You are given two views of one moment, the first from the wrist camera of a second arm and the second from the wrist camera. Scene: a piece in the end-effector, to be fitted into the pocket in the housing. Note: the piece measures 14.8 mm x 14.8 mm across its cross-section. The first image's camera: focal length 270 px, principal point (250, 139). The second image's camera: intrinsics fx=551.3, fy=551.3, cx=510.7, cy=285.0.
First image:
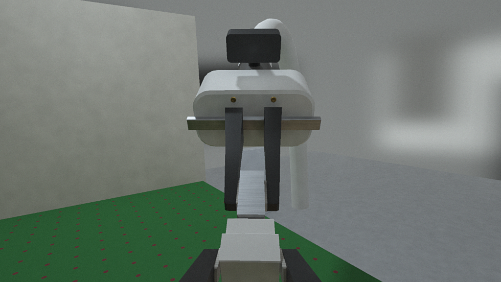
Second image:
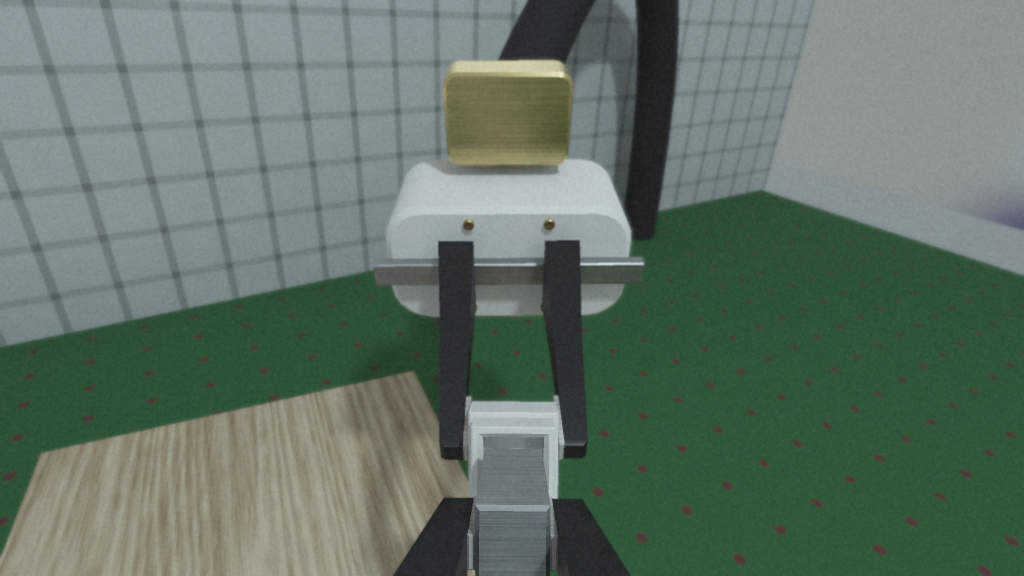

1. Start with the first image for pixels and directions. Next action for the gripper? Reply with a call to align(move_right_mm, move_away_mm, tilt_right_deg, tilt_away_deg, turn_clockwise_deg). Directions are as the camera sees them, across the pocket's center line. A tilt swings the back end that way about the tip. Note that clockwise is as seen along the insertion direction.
align(0.0, 0.0, 0, 0, 0)
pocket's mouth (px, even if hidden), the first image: (251, 233)
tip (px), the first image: (251, 225)
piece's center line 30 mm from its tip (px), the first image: (252, 185)
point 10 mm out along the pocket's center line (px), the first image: (251, 217)
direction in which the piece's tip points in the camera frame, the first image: [-0.02, 0.55, -0.83]
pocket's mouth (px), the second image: (513, 469)
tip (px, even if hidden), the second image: (513, 475)
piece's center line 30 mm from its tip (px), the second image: (512, 528)
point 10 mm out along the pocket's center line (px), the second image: (513, 483)
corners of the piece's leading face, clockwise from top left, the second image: (488, 450), (538, 451), (537, 500), (488, 500)
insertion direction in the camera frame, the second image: [0.01, -0.02, 1.00]
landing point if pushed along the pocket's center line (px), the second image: (513, 469)
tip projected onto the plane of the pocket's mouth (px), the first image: (251, 233)
